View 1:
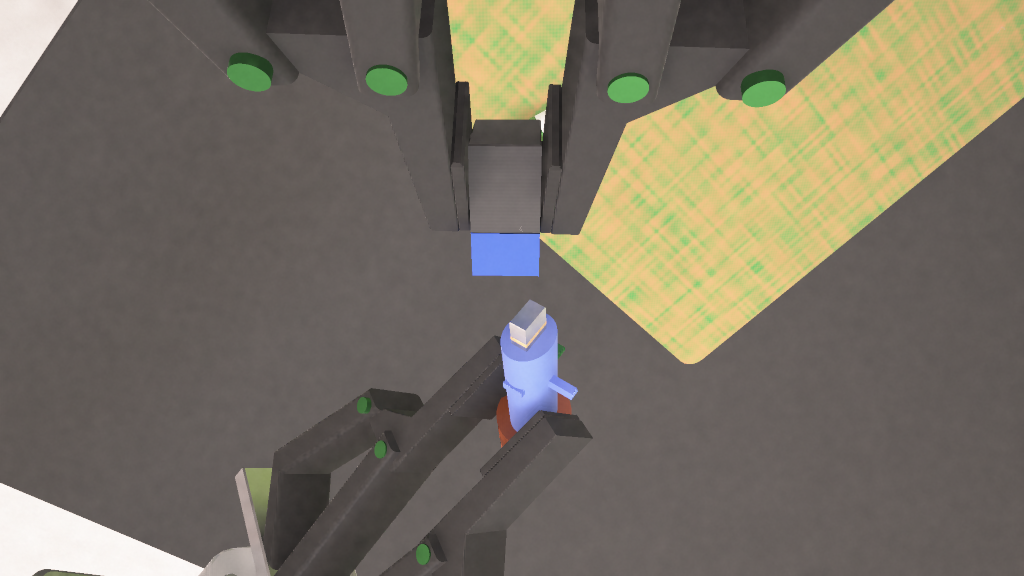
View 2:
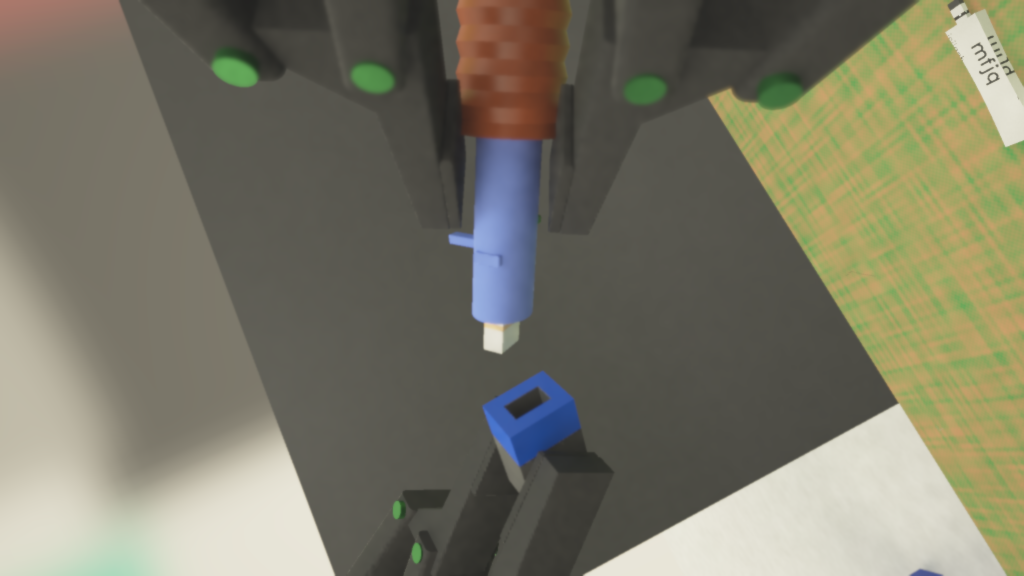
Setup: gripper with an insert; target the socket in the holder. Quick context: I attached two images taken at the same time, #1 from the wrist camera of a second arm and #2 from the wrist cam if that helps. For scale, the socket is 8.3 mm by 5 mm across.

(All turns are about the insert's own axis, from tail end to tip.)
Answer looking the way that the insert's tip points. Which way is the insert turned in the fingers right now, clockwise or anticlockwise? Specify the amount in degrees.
27° clockwise
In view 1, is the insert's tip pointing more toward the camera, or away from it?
toward
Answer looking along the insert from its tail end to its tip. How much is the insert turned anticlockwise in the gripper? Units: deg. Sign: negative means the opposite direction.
-27
